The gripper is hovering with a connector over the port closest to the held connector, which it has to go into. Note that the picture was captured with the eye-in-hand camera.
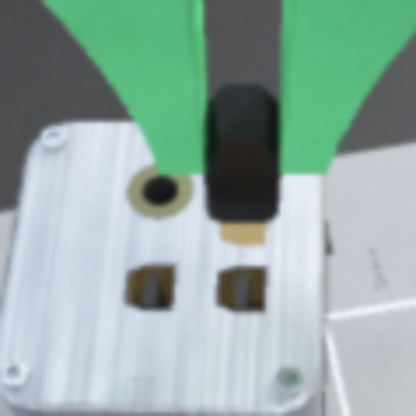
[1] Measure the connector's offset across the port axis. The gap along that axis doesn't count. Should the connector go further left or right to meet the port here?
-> left
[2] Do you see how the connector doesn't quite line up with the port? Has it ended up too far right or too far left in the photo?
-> It's ended up too far right.
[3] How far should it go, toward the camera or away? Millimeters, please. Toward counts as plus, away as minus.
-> +3.1 mm
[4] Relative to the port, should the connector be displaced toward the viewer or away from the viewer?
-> Toward the viewer
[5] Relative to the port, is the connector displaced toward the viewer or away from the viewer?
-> Away from the viewer
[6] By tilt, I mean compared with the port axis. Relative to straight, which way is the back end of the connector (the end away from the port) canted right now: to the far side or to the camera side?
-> Camera side
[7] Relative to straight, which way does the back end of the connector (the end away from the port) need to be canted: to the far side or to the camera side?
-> Far side
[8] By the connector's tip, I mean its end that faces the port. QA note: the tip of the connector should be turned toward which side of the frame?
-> Right
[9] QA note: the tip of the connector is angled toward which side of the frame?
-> Left
